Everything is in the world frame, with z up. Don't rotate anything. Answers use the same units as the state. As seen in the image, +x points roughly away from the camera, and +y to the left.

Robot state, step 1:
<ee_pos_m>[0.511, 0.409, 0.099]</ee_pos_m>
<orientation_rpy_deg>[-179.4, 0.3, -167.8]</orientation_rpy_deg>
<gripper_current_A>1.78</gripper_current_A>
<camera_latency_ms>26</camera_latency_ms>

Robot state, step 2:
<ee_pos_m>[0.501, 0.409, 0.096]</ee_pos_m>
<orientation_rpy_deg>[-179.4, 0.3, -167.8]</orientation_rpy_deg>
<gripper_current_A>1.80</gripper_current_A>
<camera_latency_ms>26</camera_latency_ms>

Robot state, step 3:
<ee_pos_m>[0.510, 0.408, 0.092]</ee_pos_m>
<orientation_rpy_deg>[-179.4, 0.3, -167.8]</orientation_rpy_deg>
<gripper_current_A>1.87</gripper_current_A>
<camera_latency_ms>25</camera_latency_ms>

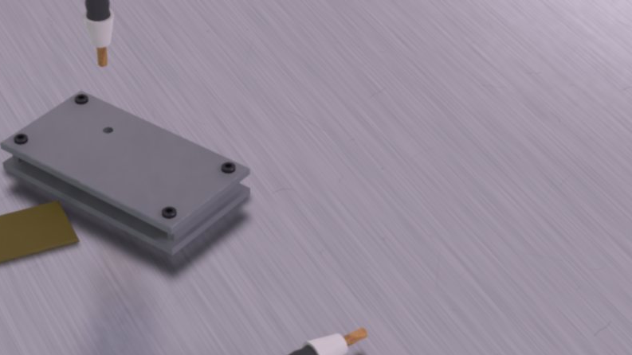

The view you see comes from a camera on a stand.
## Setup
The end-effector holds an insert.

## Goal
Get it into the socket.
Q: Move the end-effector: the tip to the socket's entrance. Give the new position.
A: [0.510, 0.408, 0.063]
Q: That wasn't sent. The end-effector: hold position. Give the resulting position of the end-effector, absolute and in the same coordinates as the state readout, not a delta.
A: [0.510, 0.408, 0.092]
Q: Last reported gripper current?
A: 1.87 A
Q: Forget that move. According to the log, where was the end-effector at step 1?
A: [0.511, 0.409, 0.099]
